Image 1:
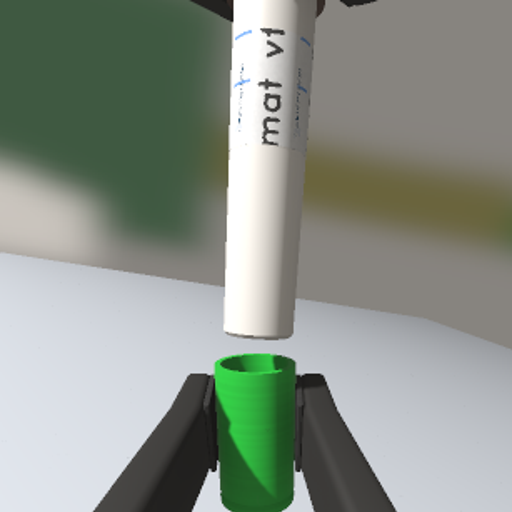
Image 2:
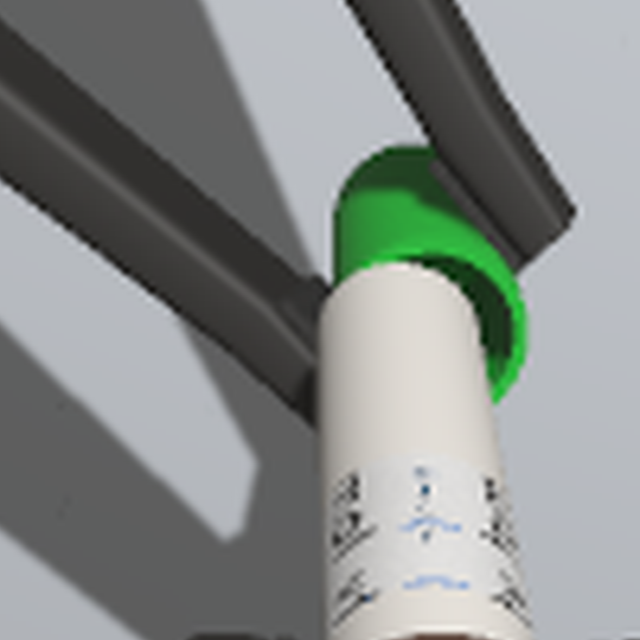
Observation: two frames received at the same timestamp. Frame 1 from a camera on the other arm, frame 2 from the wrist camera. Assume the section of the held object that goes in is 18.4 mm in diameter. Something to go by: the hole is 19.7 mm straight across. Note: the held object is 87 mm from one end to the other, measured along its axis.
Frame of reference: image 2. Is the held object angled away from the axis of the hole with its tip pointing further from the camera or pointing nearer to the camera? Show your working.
If it were straight, the held object would be seen about 20° from end-on
It's seen about 25° from end-on
Its back end leans 25 - 20 = 5° further from the camera, so its tip points nearer to the camera
Answer: Nearer

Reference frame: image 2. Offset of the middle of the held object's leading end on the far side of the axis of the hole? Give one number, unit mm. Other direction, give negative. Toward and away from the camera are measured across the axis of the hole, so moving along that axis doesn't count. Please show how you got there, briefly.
Image 2: tip at [398, 337], hole at [432, 335]
Image 1: tip at [258, 335], hole at [255, 362]
Let g be the gap along the axis, d the offset away from image 2's camera, and s the offset to the right in image 2
s ≈ -4.0 mm
In image 2 it looks -0.4 mm out along the axis: 0.34 g + 0.94 d + 0.03 s = -0.4
In image 1 it looks 7.3 mm out along the axis: 0.97 g + 0.2 d + 0.16 s = 7.3
Solving: g = 8.9 mm, d = -3.5 mm
Answer: -3.5

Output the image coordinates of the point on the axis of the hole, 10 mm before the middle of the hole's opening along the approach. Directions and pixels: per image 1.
[254, 327]

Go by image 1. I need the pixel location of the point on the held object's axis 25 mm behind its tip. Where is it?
[263, 235]

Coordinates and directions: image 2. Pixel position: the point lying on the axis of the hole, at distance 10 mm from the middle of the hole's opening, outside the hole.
[437, 366]

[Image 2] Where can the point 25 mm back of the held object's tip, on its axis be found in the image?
[408, 445]

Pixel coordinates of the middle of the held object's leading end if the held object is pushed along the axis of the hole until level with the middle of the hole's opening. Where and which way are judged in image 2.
[395, 310]

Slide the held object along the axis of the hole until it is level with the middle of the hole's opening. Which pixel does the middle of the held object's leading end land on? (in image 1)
[258, 367]

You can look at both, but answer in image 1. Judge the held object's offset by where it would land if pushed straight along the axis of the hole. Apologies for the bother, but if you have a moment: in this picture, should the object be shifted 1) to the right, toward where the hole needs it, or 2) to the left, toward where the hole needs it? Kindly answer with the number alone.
2

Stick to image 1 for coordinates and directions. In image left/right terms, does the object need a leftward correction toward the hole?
Yes
